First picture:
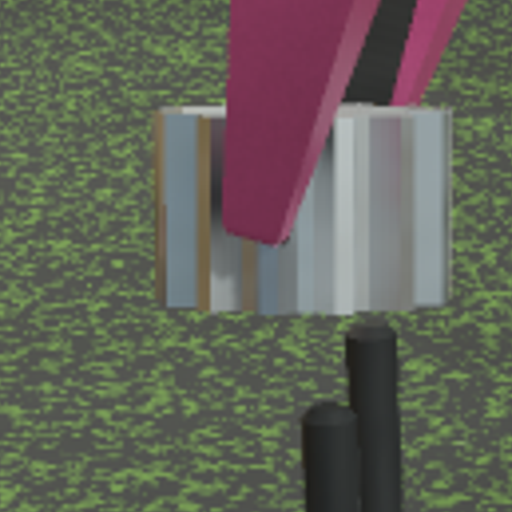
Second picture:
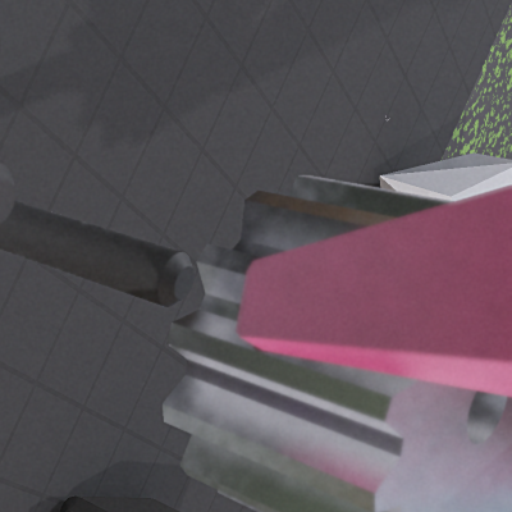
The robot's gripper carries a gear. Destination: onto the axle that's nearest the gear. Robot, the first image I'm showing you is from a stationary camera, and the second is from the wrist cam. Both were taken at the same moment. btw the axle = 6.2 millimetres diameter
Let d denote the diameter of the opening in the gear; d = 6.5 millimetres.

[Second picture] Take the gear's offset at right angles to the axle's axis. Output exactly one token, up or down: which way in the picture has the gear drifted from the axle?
down

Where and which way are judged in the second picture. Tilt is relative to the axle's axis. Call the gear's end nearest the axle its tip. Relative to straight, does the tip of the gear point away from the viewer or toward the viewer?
away

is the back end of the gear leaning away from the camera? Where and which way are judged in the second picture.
no

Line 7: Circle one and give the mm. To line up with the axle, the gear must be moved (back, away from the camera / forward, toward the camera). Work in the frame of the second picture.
Back, away from the camera, 1.4 mm
